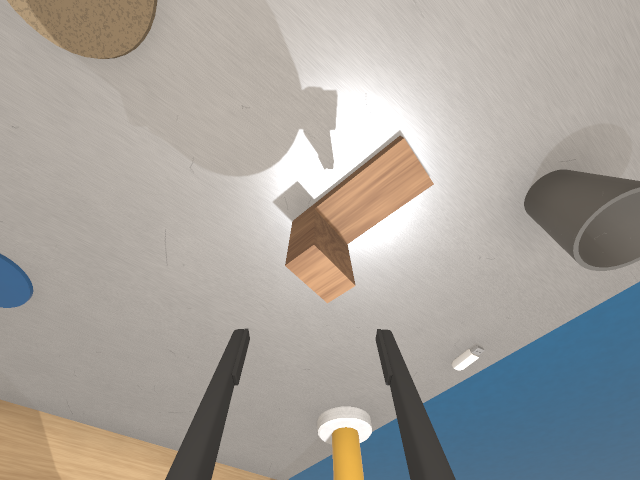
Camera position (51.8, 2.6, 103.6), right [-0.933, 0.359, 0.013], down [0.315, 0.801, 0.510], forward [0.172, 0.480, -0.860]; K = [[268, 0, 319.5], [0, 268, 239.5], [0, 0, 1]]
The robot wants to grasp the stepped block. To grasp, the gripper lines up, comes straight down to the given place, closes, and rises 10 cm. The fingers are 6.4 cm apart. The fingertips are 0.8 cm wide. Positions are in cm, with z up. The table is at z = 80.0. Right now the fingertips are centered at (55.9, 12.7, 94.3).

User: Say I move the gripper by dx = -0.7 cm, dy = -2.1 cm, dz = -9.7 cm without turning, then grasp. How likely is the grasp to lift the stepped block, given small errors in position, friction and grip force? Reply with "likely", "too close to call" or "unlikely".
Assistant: unlikely

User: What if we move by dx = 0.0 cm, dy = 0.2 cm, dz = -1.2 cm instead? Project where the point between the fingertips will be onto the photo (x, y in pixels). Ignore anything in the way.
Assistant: (314, 317)

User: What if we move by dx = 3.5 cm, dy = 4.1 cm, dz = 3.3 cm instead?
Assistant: (278, 457)

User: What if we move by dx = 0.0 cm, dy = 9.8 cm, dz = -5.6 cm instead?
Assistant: (356, 353)

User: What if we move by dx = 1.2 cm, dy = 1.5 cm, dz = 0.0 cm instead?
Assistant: (303, 357)
